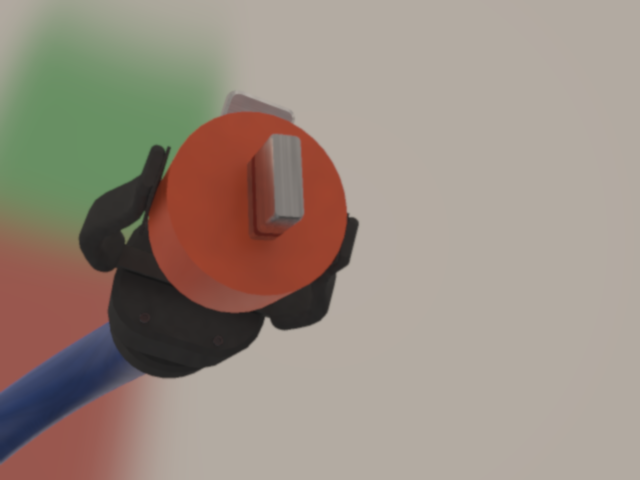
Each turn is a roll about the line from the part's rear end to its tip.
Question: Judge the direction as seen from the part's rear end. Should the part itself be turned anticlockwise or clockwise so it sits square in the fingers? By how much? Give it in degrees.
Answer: 18 deg anticlockwise
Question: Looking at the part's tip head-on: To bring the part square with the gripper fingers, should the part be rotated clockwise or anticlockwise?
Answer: clockwise
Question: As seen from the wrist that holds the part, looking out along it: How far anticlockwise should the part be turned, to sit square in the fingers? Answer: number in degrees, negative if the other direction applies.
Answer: 18
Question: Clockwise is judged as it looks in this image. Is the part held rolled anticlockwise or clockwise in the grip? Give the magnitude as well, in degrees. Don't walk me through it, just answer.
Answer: 18 deg anticlockwise
